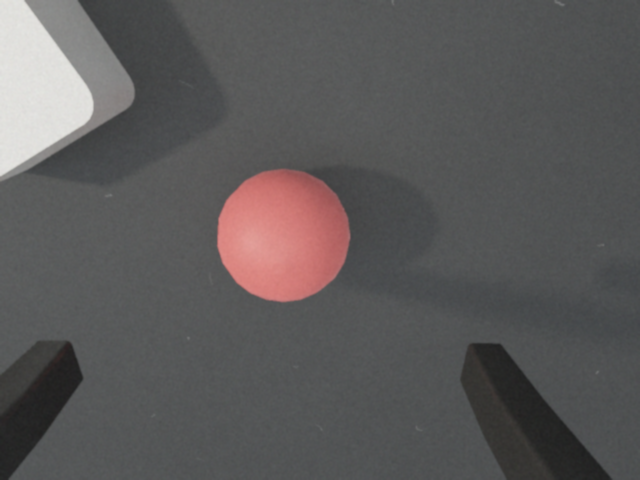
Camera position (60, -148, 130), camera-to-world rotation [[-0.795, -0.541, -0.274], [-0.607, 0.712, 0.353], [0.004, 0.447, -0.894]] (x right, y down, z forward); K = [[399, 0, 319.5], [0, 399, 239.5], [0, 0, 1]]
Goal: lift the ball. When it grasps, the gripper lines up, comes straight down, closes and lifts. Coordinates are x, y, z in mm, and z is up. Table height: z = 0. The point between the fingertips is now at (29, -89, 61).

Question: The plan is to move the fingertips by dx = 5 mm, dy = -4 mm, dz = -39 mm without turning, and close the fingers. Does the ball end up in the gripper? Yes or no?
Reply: Yes

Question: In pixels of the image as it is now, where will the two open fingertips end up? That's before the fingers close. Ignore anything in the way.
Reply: (133, 255) and (419, 257)
